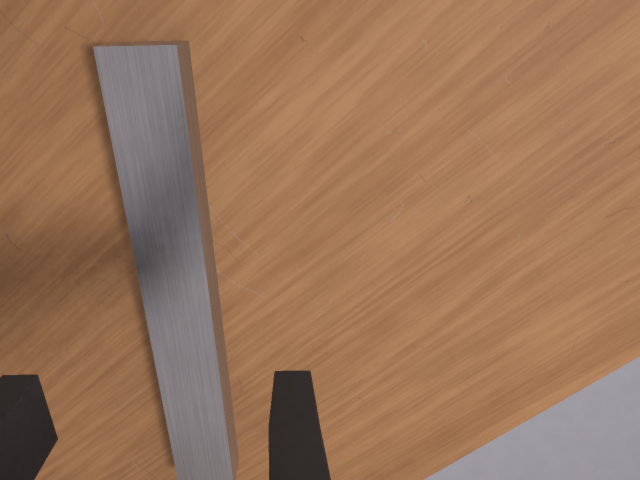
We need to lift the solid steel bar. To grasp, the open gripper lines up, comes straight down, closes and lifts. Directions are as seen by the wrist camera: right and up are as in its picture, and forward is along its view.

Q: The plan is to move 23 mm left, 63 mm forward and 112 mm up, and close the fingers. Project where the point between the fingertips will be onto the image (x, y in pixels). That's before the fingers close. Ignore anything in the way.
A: (152, 38)

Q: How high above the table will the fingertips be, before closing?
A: 9 mm

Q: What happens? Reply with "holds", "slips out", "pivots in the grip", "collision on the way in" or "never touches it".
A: pivots in the grip
